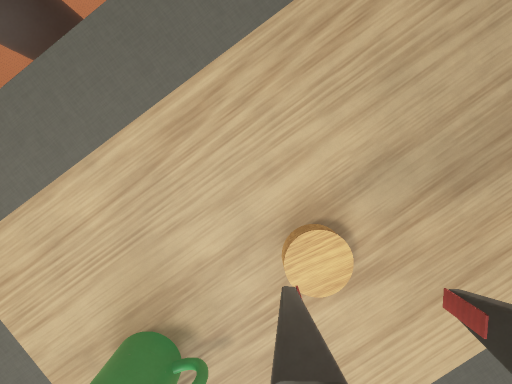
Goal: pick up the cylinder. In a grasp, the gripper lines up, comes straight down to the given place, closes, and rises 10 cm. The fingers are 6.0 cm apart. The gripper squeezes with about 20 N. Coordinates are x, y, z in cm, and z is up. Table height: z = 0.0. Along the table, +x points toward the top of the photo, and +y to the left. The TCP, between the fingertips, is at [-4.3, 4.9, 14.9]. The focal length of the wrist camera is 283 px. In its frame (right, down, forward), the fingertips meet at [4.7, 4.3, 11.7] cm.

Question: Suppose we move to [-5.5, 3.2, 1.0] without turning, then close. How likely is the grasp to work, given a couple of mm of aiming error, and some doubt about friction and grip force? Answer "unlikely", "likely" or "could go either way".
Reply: unlikely
